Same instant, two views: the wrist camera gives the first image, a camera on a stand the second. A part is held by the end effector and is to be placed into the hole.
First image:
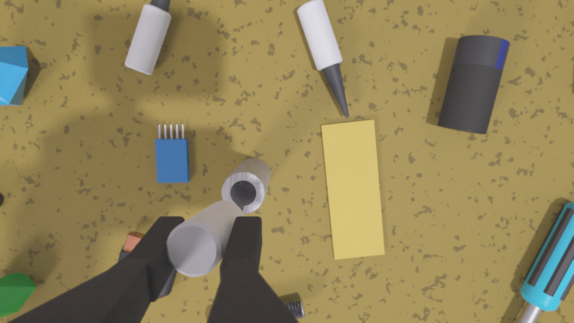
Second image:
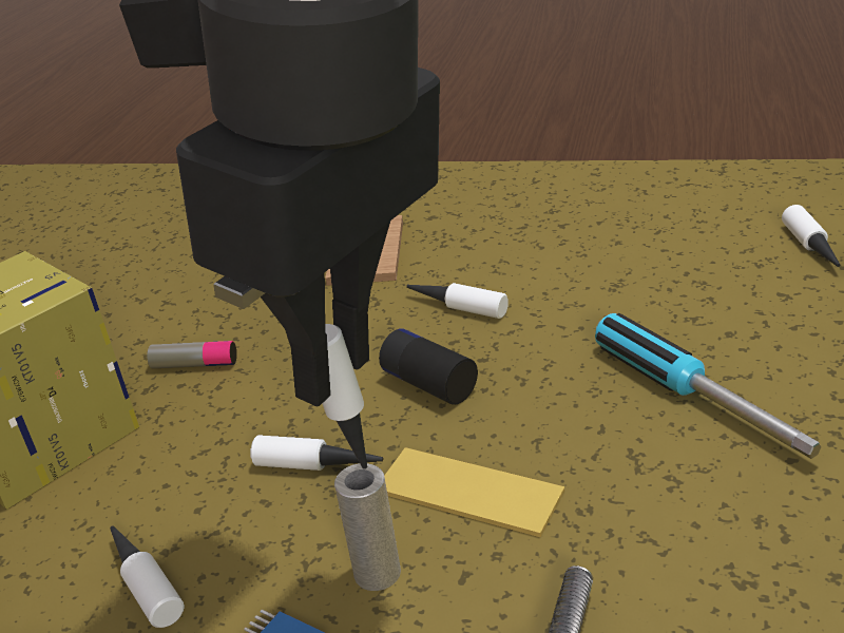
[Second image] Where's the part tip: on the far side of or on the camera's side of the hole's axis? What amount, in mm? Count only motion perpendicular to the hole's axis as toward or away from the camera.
camera's side, 2.6 mm
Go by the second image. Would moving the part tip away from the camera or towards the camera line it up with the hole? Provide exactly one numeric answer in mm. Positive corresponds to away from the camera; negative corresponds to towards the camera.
+2.6
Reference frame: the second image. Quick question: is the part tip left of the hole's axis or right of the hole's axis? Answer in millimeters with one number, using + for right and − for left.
+3.1
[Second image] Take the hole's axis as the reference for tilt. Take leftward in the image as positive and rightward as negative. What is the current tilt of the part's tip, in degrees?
-6°
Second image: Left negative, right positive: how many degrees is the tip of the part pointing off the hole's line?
6°
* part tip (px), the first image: (241, 205)
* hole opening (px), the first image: (243, 193)
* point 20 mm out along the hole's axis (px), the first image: (237, 203)
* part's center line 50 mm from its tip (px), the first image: (210, 234)
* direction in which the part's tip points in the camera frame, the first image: [0.08, -0.06, 1.00]
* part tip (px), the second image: (364, 467)
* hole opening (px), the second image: (359, 479)
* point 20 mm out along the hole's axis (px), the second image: (352, 442)
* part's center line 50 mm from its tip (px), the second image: (332, 370)
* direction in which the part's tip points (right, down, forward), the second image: [0.21, 0.81, 0.55]
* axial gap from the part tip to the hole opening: 8.1 mm
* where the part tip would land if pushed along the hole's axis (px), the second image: (367, 482)
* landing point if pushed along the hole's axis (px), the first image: (243, 201)
